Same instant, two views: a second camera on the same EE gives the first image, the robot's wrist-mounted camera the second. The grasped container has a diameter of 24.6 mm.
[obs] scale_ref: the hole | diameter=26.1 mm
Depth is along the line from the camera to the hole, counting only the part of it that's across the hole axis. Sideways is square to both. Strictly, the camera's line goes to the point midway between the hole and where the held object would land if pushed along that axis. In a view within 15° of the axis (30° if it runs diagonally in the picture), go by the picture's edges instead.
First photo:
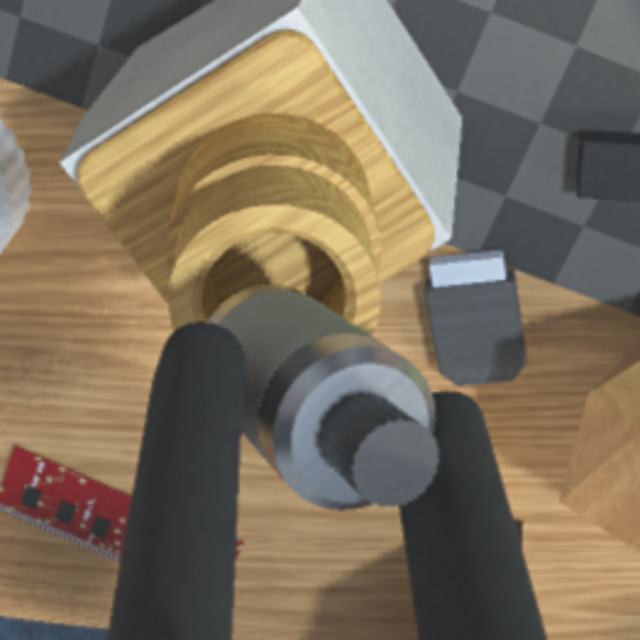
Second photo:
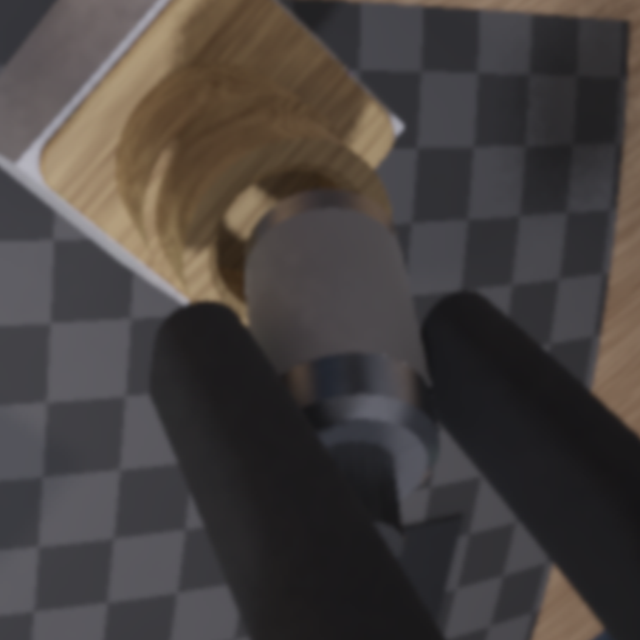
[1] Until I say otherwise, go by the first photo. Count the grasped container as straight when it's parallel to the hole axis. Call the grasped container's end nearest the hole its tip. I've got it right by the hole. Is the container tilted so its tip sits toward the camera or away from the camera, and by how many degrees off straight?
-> Tip away from the camera, 13°
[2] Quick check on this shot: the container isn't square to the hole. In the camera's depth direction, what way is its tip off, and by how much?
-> Away from the camera, 13°
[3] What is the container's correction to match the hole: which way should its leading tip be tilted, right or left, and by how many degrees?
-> Right, 18 degrees
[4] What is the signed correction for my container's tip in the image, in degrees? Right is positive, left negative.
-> 18°
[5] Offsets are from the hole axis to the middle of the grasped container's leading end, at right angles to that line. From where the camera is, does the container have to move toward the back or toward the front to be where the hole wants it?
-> front
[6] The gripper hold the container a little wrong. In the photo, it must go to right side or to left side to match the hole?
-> Right side
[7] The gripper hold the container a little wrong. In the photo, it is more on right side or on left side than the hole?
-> Left side
